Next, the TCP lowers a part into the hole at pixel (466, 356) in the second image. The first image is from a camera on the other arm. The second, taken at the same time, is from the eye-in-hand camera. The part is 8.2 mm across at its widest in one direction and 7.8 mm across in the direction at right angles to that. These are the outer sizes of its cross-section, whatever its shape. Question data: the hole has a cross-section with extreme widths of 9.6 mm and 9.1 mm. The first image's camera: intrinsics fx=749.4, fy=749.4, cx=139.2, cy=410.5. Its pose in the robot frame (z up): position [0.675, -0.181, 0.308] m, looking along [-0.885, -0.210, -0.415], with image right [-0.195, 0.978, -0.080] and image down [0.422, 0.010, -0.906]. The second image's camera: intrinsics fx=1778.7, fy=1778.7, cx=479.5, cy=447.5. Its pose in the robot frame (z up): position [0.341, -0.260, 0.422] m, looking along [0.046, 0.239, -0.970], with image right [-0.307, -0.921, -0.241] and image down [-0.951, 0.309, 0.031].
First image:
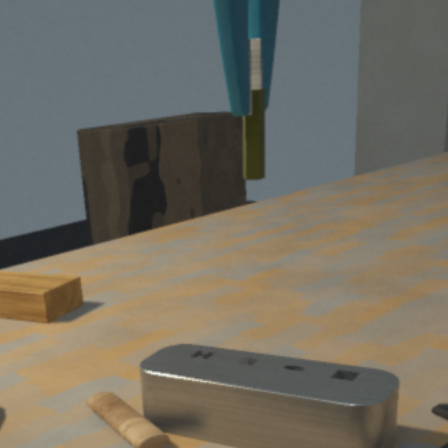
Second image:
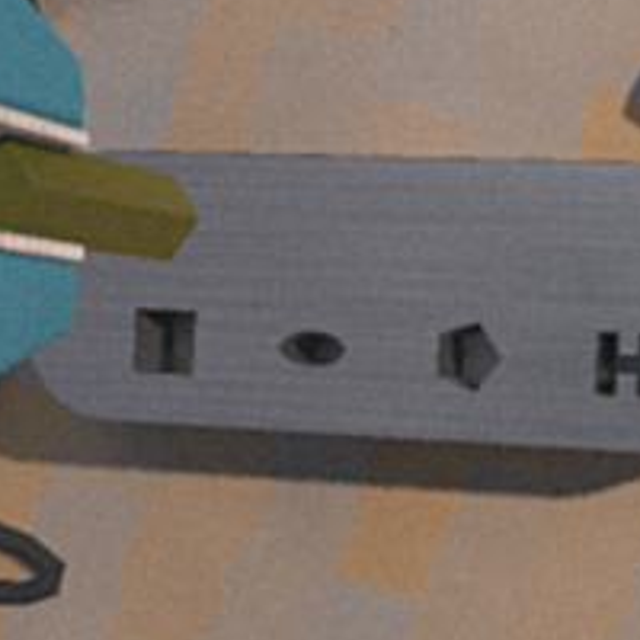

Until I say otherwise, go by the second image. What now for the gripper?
Shift the part 10.0 mm toward the bottom of the picture and 11.1 mm to the near side. Then push it straight in.
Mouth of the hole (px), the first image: (246, 361)
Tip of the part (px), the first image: (253, 178)
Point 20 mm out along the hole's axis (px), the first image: (245, 317)
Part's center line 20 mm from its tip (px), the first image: (253, 122)
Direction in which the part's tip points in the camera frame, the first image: [0.07, 0.91, 0.40]
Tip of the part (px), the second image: (159, 217)
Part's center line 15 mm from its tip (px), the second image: (85, 203)
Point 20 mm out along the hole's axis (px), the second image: (426, 353)
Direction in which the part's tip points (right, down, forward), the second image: [0.25, -0.05, 0.97]
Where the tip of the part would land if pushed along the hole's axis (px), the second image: (400, 272)
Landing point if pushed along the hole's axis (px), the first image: (257, 373)
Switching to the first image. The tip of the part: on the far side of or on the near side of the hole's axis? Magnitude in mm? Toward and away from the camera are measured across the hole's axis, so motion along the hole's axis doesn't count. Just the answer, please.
14.3 mm to the near side
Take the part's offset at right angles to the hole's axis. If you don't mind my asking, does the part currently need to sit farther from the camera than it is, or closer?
farther
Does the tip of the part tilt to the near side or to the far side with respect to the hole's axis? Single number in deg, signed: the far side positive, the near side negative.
-1
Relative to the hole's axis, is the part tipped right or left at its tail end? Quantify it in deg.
1 deg right
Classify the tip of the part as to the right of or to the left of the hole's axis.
Right
